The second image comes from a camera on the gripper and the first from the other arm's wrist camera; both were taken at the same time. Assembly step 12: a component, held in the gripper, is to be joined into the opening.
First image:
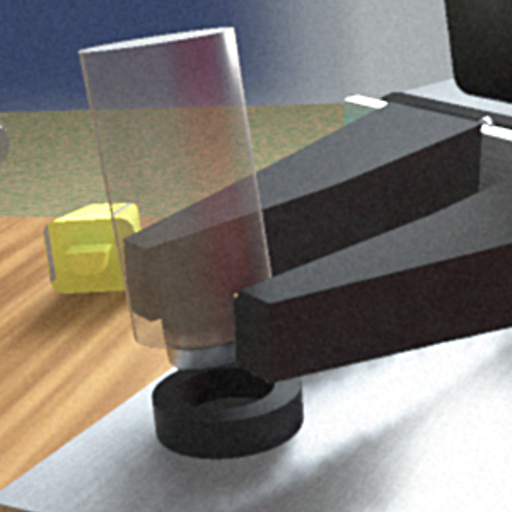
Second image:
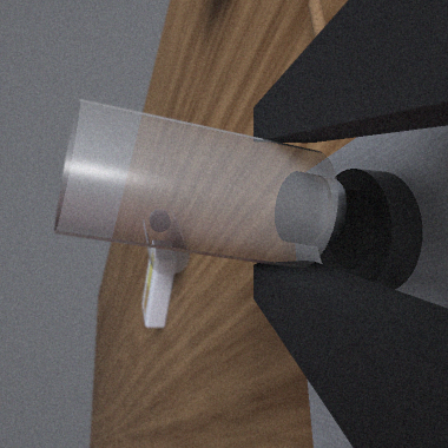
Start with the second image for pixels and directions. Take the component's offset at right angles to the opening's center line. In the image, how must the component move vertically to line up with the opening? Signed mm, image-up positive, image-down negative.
-3.4 mm

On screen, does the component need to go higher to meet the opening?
No

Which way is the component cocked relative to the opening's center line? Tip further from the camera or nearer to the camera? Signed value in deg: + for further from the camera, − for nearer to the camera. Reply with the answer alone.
0

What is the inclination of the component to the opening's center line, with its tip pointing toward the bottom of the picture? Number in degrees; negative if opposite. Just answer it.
+5

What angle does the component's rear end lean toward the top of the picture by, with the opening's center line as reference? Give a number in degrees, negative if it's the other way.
+5
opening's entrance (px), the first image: (226, 387)
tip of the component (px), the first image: (211, 356)
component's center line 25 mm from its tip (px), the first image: (189, 228)
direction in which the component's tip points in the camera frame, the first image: [0.14, 0.95, 0.27]
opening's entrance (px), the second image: (348, 228)
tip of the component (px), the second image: (327, 212)
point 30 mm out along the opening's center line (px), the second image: (228, 221)
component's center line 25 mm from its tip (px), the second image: (227, 194)
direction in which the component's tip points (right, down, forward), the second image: [0.96, 0.18, 0.23]
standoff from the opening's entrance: 5.7 mm
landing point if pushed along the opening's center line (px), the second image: (349, 214)
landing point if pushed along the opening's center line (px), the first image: (214, 383)

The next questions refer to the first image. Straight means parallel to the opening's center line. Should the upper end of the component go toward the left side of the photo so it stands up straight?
No

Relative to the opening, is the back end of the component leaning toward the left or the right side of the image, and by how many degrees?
Toward the left side, 4 degrees
